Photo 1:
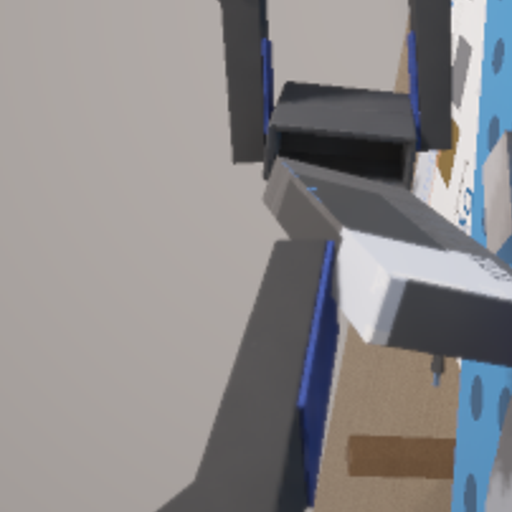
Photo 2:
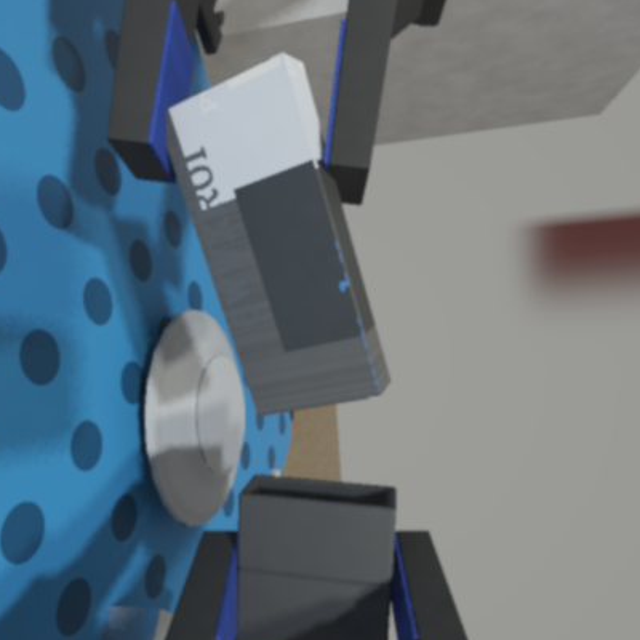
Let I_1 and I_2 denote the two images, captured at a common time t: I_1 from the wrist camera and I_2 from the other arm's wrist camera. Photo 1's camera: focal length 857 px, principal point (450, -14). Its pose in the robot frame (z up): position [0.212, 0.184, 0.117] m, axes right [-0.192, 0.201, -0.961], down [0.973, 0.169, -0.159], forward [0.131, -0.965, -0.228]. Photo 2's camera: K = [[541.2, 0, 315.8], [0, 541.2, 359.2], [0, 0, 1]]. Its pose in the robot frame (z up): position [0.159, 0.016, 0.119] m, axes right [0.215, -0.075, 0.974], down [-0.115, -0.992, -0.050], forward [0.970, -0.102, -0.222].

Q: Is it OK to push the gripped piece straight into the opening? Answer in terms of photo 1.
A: Not yet. Swing the gripped piece's back end 18° left and 8° away from the camera, pivoting on its tip. Twist it 14° counterclockwise, as seen from its back end. Then guide it straight in.
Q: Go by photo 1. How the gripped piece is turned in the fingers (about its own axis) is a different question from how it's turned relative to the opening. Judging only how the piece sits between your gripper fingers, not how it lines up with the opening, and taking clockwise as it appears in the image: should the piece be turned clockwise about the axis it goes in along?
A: No
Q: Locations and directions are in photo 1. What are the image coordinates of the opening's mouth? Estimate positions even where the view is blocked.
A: (340, 159)
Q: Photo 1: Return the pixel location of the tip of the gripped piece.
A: (336, 194)
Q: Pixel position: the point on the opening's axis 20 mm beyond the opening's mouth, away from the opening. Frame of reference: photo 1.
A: (337, 188)
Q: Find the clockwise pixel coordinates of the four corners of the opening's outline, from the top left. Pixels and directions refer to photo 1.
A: (276, 132), (408, 145), (402, 185), (272, 173)
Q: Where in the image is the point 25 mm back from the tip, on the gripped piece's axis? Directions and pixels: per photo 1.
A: (370, 226)
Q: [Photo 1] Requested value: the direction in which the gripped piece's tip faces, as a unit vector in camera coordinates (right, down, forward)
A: [-0.40, -0.05, 0.91]
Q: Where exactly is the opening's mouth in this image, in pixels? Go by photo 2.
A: (320, 490)
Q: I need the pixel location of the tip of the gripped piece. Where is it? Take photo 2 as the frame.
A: (323, 400)
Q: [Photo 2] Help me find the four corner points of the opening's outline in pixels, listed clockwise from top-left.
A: (260, 476), (387, 488), (386, 504), (249, 491)
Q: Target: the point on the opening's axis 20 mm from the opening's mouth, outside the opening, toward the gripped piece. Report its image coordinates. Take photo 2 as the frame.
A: (323, 414)
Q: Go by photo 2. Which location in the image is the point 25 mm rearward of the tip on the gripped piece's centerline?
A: (294, 305)
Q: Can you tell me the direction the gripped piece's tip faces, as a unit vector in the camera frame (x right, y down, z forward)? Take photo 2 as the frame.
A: [0.29, 0.94, 0.20]
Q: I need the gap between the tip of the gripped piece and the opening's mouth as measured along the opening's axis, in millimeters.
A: 23.7
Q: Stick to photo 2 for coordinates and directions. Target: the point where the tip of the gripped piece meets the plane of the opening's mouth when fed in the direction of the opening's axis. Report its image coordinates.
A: (319, 490)
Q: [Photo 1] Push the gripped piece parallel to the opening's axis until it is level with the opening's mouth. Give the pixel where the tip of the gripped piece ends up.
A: (340, 159)
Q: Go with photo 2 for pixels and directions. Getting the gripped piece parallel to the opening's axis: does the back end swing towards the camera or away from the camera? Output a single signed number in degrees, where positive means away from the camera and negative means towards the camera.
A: +5
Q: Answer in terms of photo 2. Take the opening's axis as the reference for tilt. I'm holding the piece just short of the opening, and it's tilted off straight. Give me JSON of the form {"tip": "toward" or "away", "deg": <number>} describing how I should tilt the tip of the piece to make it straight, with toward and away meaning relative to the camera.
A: {"tip": "toward", "deg": 5}
